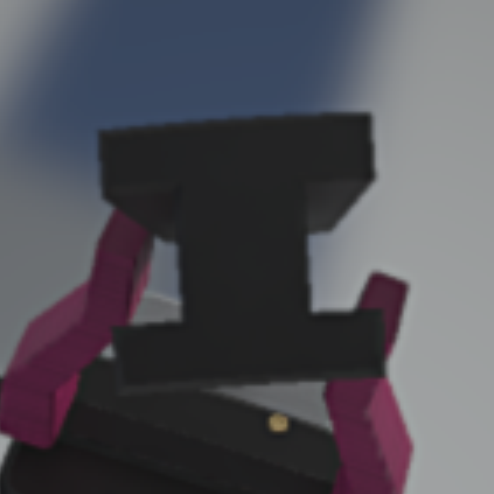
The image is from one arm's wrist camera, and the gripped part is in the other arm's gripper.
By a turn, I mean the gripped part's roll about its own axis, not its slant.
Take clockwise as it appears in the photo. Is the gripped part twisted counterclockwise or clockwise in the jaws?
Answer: counterclockwise
